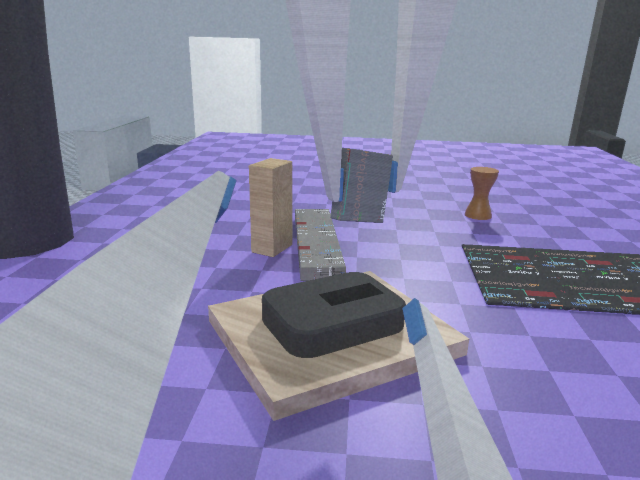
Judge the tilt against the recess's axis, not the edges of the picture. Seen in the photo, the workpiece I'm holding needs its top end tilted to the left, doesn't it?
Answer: Yes

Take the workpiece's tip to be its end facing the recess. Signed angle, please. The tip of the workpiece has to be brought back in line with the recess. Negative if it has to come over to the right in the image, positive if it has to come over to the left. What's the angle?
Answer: -4.8°

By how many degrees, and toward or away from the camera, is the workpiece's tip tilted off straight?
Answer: 13.0 degrees, toward the camera.

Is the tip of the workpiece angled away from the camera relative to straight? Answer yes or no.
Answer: no

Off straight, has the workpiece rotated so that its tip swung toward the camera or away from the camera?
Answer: Toward the camera
